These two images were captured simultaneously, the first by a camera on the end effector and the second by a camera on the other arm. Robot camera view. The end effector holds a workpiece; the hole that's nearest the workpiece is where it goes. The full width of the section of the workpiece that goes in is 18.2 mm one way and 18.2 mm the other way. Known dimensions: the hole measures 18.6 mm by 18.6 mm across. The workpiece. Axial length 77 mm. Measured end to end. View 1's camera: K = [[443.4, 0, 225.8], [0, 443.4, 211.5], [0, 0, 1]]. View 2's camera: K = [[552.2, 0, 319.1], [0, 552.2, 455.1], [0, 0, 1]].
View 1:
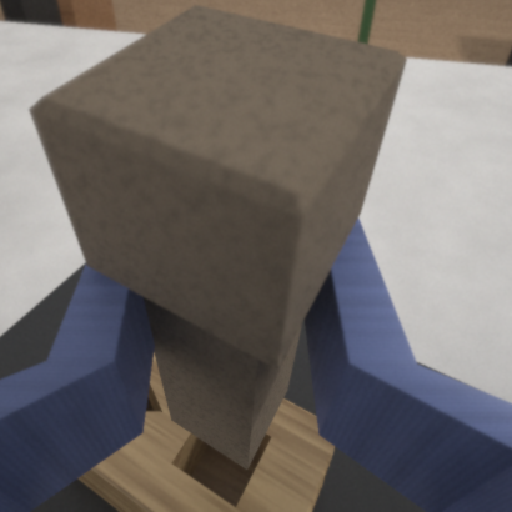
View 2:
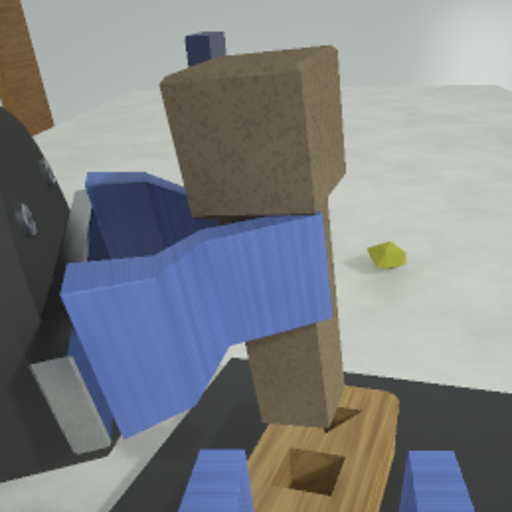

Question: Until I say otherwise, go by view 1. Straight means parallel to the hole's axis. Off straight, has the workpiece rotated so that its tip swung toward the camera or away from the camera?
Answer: Away from the camera
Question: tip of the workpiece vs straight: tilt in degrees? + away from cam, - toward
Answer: +6°
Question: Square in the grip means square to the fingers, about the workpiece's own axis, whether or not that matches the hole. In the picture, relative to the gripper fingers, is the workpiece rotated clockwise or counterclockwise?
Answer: It's rotated clockwise.
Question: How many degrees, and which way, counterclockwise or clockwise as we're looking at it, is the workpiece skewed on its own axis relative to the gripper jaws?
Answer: 30 degrees clockwise
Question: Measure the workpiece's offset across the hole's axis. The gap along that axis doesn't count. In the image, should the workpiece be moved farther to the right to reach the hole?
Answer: No
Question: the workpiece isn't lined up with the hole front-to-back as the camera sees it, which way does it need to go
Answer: back, away from the camera
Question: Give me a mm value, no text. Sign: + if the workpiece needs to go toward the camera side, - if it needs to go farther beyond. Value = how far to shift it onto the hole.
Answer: -1
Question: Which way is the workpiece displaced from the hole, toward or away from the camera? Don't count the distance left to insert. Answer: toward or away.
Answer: toward
